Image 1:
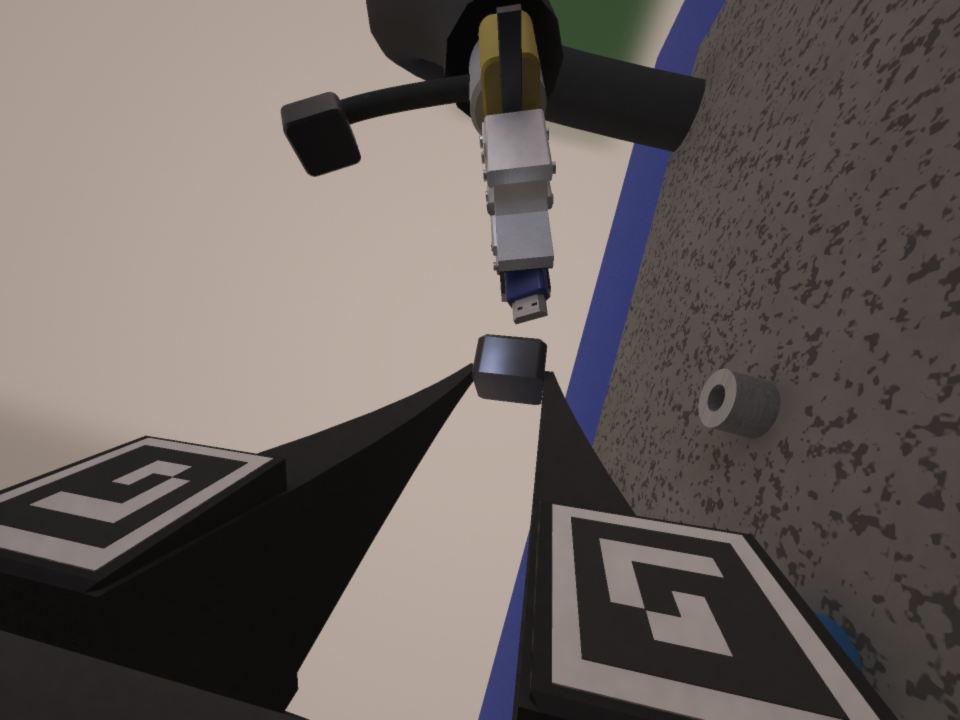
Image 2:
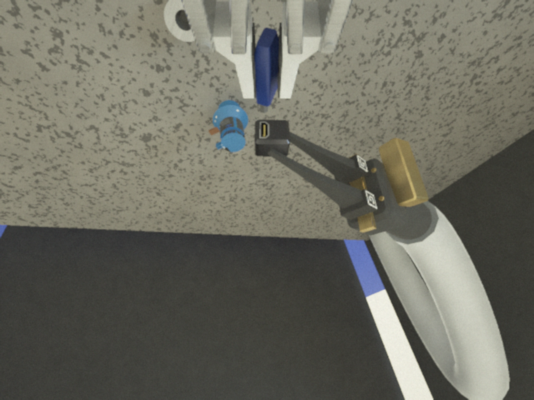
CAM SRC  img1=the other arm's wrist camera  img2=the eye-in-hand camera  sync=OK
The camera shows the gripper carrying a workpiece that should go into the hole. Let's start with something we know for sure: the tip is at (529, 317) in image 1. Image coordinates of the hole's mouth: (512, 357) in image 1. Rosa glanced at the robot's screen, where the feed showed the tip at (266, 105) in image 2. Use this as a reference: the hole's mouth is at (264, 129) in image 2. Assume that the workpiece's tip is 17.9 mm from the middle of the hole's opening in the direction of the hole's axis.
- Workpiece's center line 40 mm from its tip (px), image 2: (266, 51)
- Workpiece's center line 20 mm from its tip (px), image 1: (525, 279)
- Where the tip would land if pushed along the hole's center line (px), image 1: (524, 356)

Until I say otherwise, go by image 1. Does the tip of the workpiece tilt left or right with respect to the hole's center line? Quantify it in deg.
Right, 11°
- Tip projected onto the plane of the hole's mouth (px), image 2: (266, 125)

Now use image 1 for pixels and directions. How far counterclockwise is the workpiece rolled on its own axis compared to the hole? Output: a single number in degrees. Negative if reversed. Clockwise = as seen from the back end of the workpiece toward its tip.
-20

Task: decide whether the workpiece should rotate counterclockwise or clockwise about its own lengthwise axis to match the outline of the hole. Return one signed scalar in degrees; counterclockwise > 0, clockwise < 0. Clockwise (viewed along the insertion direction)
20
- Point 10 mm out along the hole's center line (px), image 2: (264, 119)
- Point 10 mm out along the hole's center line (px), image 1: (515, 335)

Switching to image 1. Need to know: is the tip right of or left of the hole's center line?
Right

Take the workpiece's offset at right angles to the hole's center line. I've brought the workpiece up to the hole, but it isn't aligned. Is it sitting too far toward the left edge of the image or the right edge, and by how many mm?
The right edge, 4.6 mm
